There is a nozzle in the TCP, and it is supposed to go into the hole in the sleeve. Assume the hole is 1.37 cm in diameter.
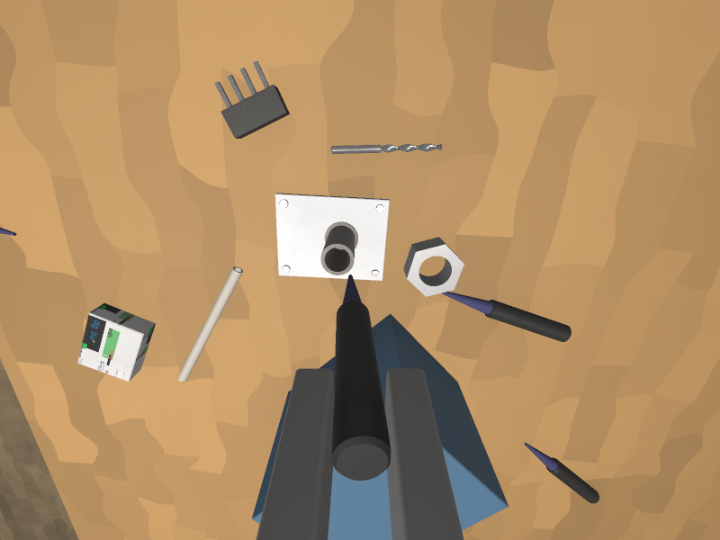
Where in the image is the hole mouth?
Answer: [337, 259]
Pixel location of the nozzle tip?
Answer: [350, 276]
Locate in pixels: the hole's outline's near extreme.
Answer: [338, 247]
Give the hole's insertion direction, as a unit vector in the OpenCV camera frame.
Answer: [0.00, -0.37, 0.93]
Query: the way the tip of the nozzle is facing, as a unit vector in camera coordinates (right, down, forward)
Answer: [-0.05, -0.37, 0.93]
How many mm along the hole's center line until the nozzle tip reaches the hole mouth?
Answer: 11 mm
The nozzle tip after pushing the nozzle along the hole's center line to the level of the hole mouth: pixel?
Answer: [351, 268]
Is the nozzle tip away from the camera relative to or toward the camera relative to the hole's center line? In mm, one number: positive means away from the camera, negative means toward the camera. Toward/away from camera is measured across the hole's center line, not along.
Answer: +4
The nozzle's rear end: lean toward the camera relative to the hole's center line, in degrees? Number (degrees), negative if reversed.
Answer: +1
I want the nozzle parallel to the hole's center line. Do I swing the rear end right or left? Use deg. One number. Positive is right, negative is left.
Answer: -3
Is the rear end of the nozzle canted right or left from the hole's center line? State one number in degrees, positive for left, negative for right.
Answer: -3
